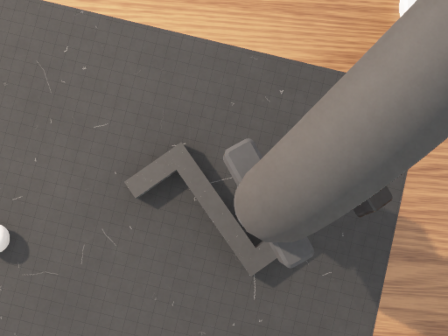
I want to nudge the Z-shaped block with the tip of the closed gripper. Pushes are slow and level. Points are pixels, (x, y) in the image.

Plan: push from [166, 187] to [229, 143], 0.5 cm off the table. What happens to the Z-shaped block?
It slides, and turns clockwise by about 35° (seen from above).
